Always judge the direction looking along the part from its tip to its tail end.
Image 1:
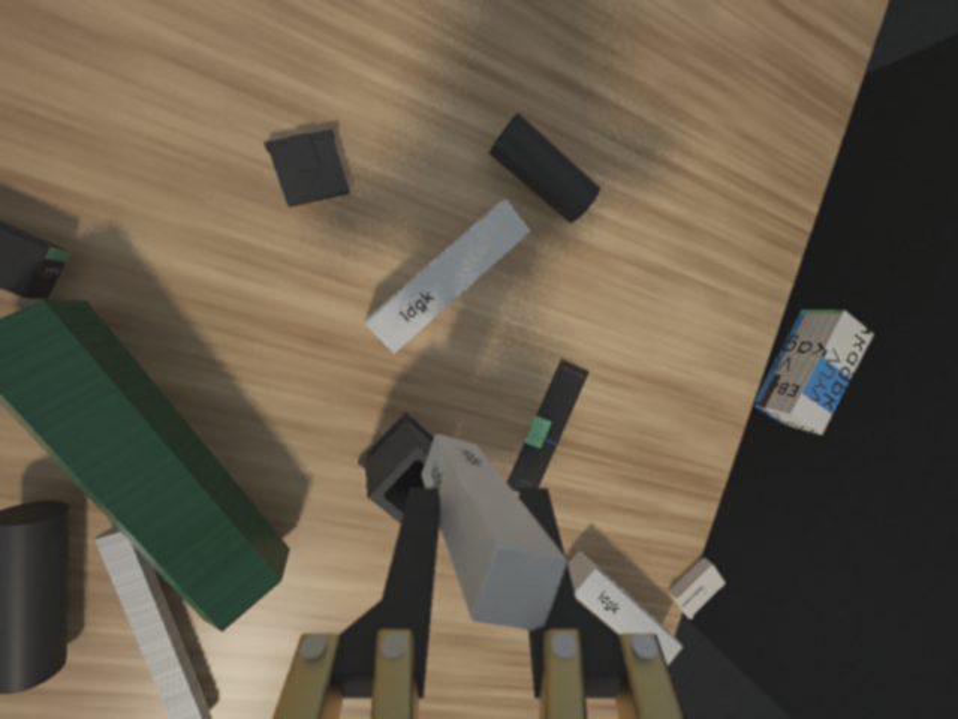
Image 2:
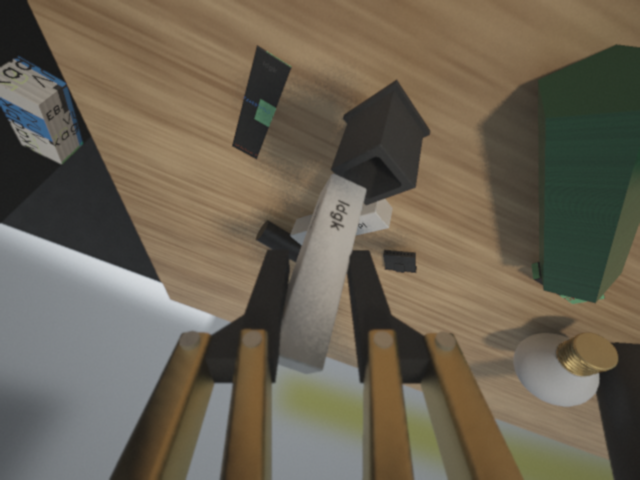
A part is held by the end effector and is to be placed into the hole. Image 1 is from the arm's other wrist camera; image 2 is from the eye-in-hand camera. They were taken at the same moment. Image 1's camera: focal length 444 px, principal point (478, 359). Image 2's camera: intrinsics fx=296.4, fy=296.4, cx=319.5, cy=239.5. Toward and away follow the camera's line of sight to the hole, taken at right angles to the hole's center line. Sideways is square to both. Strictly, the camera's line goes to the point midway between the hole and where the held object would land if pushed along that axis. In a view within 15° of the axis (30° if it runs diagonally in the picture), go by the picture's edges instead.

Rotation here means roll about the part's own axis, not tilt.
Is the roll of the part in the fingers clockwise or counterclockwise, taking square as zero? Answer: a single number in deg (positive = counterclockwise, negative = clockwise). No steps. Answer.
20
